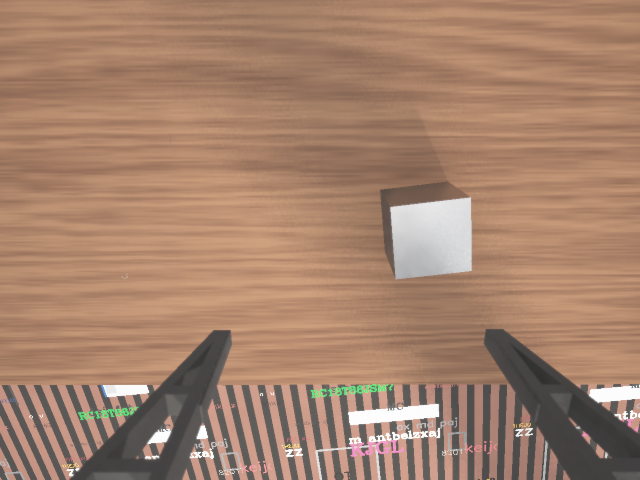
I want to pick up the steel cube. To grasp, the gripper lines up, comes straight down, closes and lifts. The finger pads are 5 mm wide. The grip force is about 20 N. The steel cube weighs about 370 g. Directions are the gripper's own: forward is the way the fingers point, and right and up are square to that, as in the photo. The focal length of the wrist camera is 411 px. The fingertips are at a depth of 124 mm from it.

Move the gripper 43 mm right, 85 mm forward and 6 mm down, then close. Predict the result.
It's held firmly, and lifts cleanly.

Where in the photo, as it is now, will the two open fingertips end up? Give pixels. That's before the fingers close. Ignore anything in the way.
(353, 252) and (505, 251)

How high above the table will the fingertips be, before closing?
25 mm

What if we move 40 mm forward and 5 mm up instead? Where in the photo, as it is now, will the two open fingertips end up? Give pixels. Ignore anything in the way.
(252, 269) and (447, 268)

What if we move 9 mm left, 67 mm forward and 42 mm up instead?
(235, 162) and (416, 160)

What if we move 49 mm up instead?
(216, 176) and (507, 174)

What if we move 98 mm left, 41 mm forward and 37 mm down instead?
(29, 360) and (206, 359)
